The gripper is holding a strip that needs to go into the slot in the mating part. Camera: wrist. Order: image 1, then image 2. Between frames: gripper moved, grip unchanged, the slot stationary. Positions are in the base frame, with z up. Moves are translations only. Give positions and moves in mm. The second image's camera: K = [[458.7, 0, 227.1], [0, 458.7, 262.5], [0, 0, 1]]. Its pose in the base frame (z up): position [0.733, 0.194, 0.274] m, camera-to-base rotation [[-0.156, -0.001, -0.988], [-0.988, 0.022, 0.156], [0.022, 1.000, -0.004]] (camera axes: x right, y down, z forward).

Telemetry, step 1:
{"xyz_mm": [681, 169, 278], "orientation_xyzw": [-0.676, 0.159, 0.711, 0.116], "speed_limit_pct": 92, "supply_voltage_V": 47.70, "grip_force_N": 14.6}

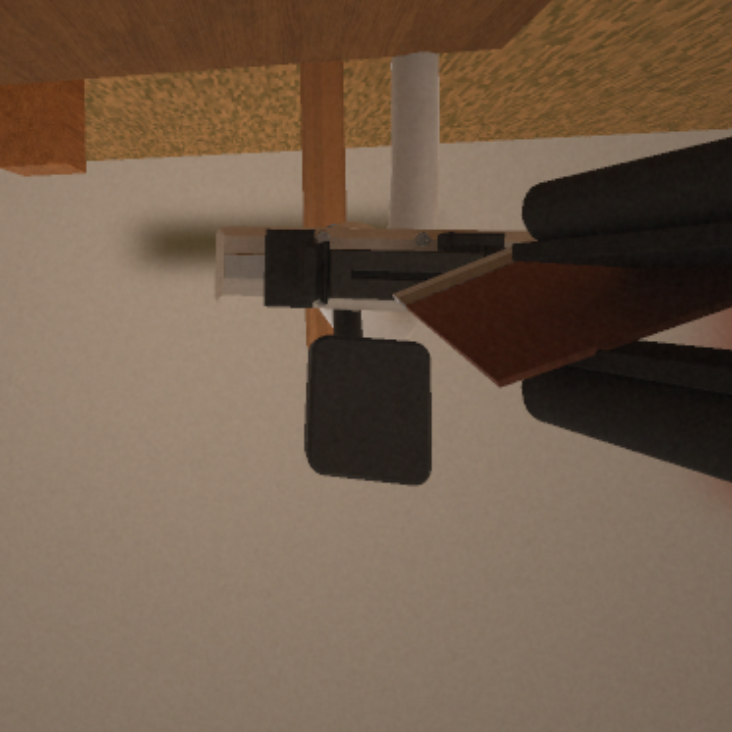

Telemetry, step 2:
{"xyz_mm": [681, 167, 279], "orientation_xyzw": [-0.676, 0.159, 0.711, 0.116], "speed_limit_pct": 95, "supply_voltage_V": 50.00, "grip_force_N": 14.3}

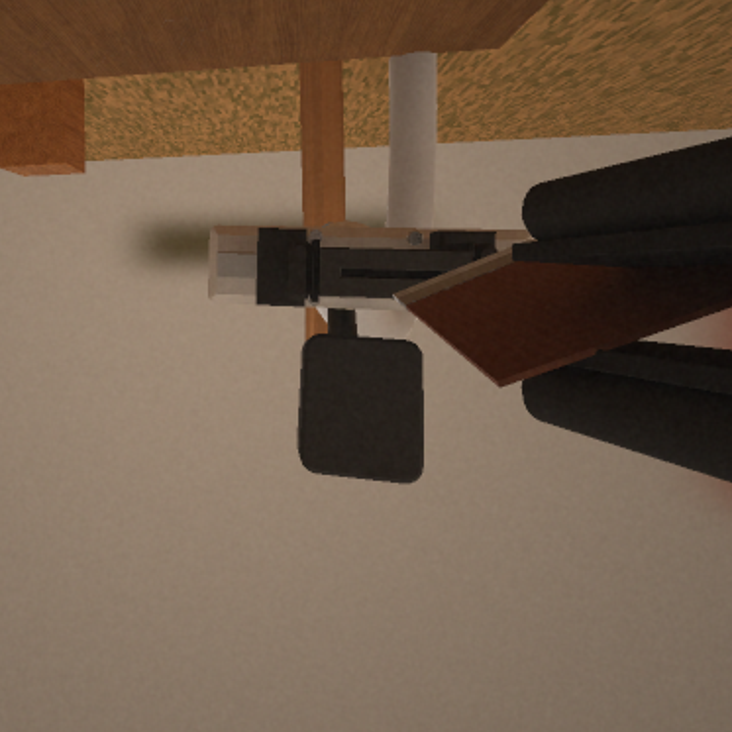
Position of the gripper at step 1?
[681, 169, 278]

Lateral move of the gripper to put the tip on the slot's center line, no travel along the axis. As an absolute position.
[681, 172, 281]

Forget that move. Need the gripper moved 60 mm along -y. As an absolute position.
[681, 107, 279]
